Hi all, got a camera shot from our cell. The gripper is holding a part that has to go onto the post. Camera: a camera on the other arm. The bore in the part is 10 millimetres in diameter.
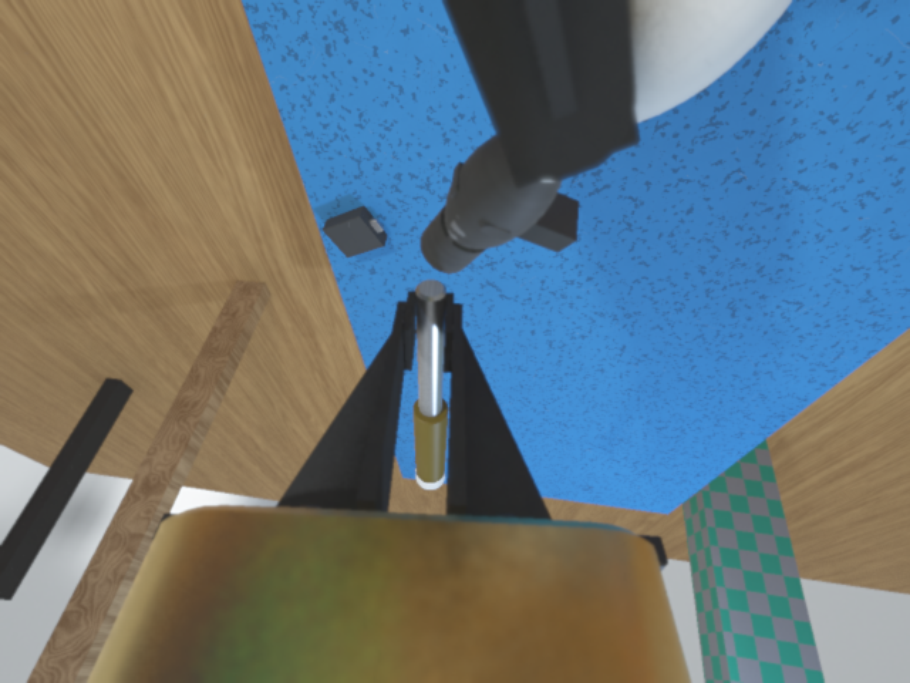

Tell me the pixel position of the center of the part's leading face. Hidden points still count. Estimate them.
(445,248)

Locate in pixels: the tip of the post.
(431,287)

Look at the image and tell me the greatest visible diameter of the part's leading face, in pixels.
55 px

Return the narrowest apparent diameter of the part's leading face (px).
45 px

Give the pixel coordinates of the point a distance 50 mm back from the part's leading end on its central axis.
(559,132)

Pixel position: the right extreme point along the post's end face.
(443,288)

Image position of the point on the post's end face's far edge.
(431,279)

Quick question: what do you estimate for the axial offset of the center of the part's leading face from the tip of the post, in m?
0.0153 m

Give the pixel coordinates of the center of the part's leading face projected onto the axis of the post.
(431,246)

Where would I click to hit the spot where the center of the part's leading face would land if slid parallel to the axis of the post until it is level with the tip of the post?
(444,289)

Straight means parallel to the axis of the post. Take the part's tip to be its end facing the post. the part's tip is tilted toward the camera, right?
no

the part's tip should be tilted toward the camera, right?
yes

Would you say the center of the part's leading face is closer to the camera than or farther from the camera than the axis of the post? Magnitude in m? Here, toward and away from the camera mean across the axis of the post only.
closer, 0.0006 m

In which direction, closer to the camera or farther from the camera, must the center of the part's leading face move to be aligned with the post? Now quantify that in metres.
farther, 0.0006 m

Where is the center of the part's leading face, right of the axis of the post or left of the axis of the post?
right

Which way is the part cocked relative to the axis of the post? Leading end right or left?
left

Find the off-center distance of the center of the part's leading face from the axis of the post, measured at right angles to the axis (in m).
0.0039 m
